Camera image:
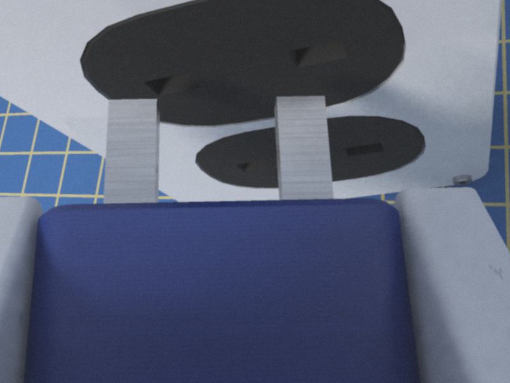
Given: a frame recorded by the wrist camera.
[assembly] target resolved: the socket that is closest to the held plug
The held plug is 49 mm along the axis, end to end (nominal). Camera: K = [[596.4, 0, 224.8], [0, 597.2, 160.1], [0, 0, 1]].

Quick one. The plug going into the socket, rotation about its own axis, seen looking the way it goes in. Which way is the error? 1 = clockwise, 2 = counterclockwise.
1

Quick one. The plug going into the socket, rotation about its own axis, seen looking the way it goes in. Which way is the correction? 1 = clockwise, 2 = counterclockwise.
2

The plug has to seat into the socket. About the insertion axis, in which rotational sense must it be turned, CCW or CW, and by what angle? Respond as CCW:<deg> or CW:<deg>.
CCW:21

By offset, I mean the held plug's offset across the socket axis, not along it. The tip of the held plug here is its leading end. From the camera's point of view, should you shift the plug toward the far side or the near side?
The far side

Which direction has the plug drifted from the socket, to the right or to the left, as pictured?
It has drifted to the left.

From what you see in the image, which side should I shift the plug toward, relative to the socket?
The right

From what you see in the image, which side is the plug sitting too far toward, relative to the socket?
The left
